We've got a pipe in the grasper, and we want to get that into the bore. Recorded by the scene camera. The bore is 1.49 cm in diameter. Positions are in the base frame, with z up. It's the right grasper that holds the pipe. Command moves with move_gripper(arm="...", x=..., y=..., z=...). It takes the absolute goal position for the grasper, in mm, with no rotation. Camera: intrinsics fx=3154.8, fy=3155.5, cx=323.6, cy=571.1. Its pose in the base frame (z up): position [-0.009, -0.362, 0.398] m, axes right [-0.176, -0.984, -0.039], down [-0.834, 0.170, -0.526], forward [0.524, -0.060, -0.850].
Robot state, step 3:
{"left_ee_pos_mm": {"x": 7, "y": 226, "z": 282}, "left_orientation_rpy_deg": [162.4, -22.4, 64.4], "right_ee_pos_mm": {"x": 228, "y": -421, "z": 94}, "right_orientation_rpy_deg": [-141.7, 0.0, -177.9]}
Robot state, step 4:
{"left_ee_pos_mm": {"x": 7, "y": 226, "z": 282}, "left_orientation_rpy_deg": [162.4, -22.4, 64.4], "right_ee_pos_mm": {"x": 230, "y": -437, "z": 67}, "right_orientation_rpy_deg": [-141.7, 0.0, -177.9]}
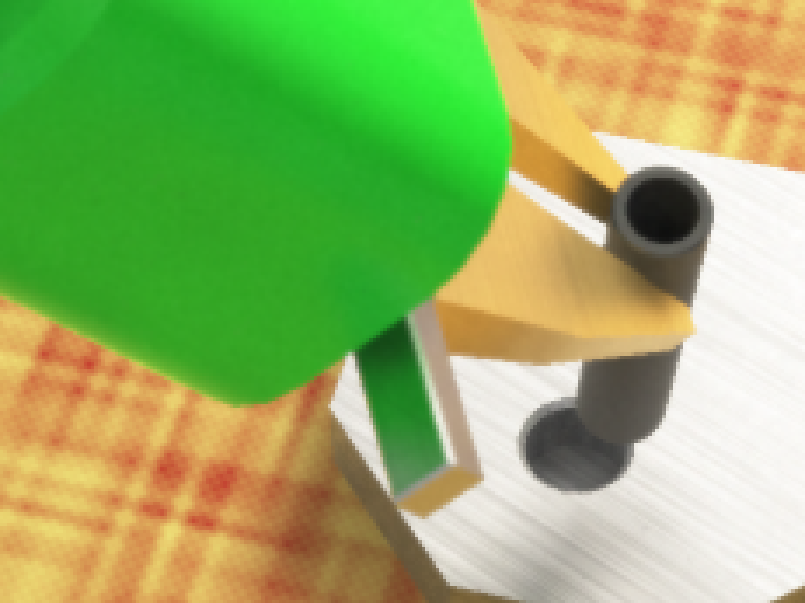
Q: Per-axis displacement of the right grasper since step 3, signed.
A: {"x": 2, "y": -16, "z": -27}

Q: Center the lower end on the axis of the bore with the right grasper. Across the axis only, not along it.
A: move_gripper(arm="right", x=233, y=-431, z=67)

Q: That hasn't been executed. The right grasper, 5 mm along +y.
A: move_gripper(arm="right", x=230, y=-432, z=67)
